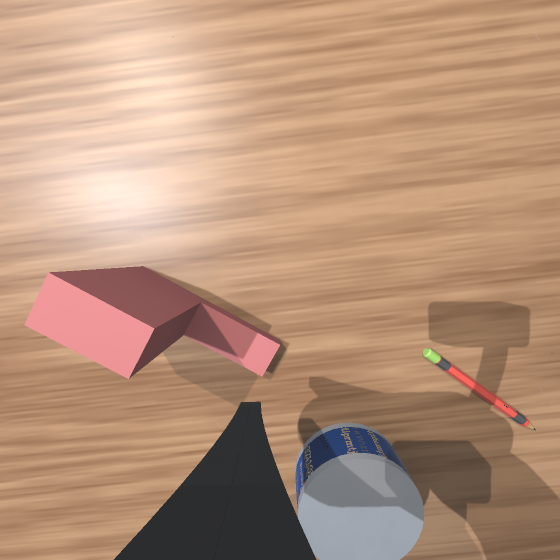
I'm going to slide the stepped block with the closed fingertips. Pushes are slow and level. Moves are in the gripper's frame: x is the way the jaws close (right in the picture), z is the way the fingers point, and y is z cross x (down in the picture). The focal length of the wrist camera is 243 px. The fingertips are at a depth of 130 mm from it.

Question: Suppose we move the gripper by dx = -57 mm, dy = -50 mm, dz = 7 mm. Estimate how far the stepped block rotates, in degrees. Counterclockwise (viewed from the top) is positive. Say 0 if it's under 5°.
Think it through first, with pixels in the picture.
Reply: The push goes from [251, 406] to [138, 315].
In the picture, it goes mostly left.
The center of mass is at [154, 314]. Projected to the push's height, it's at [126, 326].
The push's line passes above the center of mass.
Pushing left, above the center of mass, turns it counterclockwise.
Answer: 9

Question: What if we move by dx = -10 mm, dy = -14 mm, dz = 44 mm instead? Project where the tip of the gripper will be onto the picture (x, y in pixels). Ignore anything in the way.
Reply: [243, 344]

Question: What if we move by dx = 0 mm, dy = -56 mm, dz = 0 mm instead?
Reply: [245, 307]

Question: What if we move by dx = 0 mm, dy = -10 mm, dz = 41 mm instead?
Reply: [257, 350]

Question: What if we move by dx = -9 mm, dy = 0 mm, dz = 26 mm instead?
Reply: [242, 377]
